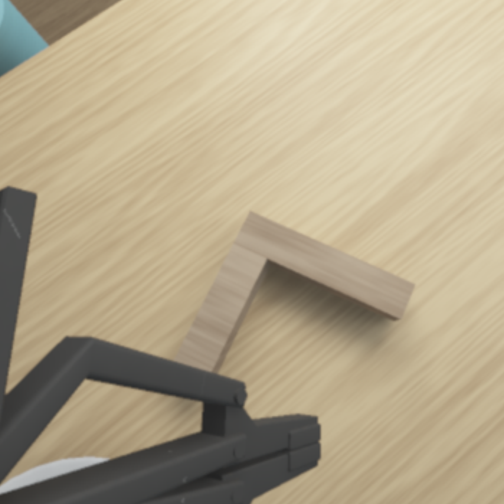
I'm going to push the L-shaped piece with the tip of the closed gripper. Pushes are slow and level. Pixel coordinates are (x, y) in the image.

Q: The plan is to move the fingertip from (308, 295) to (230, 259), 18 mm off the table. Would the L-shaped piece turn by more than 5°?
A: No.
